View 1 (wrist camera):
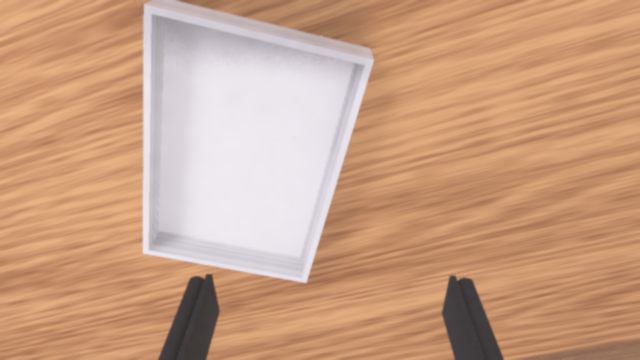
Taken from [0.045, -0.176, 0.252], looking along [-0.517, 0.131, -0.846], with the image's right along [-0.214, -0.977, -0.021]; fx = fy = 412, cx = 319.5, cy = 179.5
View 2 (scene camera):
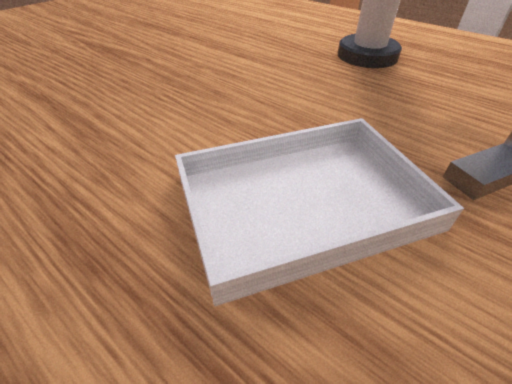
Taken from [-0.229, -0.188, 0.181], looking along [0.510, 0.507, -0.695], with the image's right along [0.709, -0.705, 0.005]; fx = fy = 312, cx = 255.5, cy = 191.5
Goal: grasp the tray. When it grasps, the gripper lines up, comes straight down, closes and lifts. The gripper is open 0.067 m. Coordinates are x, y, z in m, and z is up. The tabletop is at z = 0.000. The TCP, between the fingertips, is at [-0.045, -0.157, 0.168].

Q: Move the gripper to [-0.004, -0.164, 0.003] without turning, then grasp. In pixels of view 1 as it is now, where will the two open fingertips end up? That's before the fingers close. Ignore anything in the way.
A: [270, 24] and [386, 23]

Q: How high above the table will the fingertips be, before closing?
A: 0.003 m

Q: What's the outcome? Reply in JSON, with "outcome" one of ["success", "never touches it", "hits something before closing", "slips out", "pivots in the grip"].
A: {"outcome": "hits something before closing"}
